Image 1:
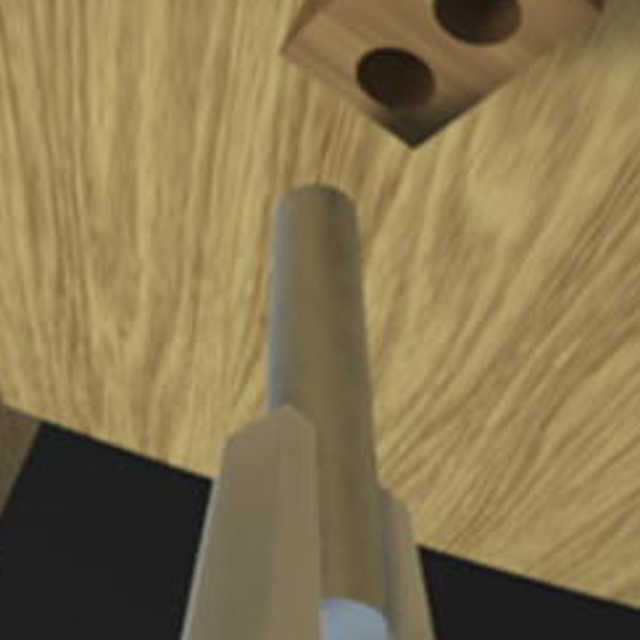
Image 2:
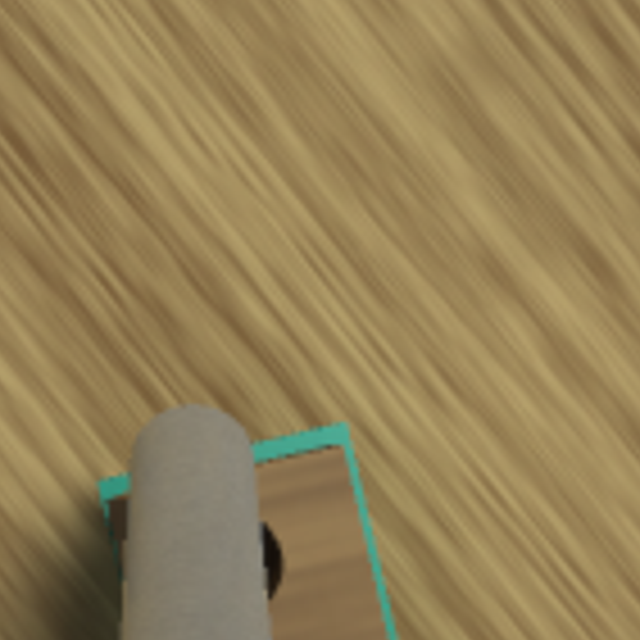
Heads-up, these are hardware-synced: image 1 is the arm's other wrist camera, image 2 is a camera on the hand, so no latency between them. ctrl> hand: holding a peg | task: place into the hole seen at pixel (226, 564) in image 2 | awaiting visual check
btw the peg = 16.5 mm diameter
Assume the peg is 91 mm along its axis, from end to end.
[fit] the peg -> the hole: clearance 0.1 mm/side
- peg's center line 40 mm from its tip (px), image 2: (194, 603)
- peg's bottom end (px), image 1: (315, 219)
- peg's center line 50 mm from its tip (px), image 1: (318, 402)
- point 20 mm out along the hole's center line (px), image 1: (372, 148)
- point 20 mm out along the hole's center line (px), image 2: (225, 574)
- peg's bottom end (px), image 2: (191, 461)
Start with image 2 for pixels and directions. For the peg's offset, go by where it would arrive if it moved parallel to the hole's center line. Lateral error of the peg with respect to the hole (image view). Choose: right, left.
Left
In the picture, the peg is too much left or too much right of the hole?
Too much left
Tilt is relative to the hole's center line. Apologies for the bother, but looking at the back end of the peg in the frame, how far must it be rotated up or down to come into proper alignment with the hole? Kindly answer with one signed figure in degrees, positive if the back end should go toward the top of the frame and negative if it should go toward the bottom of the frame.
+23°
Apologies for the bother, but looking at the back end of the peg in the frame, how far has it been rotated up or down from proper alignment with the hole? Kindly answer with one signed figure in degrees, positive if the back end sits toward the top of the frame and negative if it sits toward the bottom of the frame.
-23°
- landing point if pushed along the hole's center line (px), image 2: (196, 458)
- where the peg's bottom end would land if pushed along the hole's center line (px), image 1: (352, 119)
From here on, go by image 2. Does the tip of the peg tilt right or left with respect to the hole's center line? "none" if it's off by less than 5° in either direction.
none
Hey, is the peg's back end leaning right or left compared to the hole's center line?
right
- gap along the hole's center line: 28.5 mm
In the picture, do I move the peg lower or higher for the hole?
Move it lower in the picture.
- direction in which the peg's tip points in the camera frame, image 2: [0.08, -0.44, 0.89]
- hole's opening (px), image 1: (395, 78)
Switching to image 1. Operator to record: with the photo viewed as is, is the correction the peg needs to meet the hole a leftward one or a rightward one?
Rightward
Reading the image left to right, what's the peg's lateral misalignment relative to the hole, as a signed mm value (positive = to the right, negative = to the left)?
-5.7 mm
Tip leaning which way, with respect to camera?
Away from the camera.
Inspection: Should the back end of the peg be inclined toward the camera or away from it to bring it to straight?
The back end should be inclined 20° away from the camera.
